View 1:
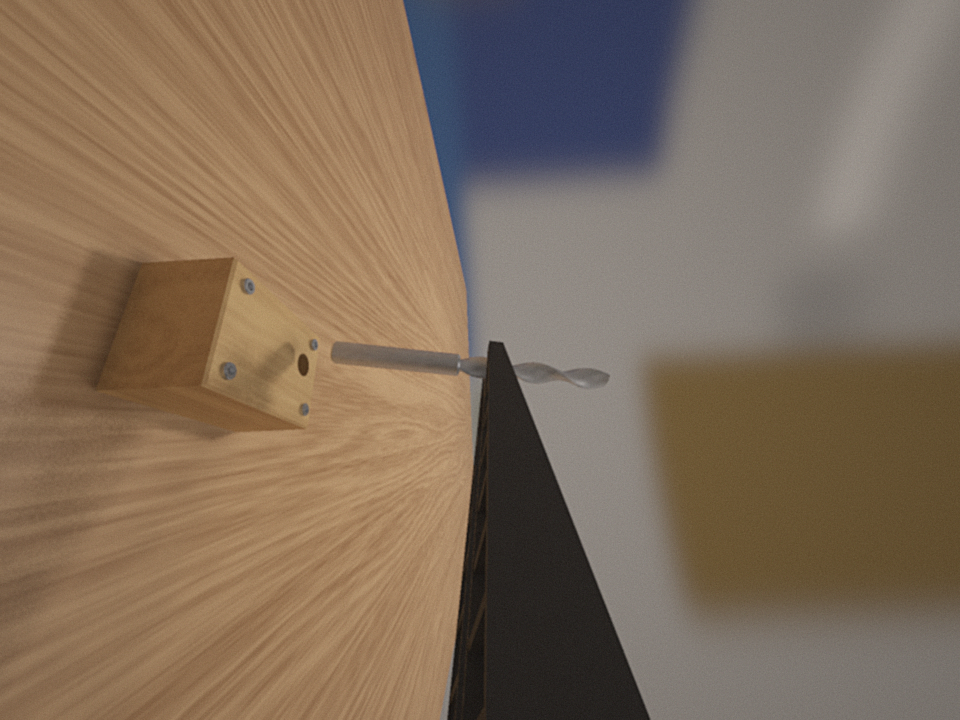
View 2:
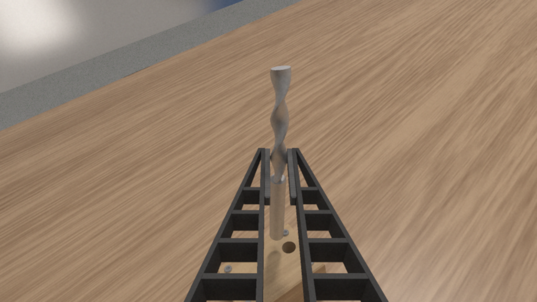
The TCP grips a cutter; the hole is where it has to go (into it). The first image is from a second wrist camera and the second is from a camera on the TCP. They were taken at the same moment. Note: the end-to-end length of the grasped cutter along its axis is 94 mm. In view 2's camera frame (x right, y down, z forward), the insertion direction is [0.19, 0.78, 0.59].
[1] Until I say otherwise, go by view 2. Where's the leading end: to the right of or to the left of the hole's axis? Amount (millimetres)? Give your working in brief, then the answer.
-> Leading end at (276,235), hole at (288,247)
Gap along the axis ≈ 12.1 mm
Pushed straight in, it lands at (280,248)
Its miss has a component of 8.6 px left
Scale that way ≈ 1.77 px/mm
Offset = 8.6 / 1.77 = 4.9 mm
Answer: left, 4.9 mm
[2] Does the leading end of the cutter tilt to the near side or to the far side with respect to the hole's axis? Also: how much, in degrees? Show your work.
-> Leading end at (276,235)
50 mm back along its center line: (278,164)
If it were straight, that would be at (256,166)
The difference has a component of 2.8 px to the near side
At about 1.42 px/mm, that's 2.8 / 1.42 = 2.0 mm
Its tail end leans asin(2.0 / 50) = 2° that way, so its leading end points to the far side
Answer: far side, 2°
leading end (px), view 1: (333,352)
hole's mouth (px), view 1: (303,364)
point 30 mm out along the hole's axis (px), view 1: (389,360)
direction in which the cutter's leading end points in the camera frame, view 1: [-0.99, -0.11, -0.08]
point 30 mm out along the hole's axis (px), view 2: (279,212)
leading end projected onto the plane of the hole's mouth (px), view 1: (298,353)
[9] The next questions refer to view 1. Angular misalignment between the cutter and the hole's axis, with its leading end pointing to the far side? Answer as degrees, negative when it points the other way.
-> -6
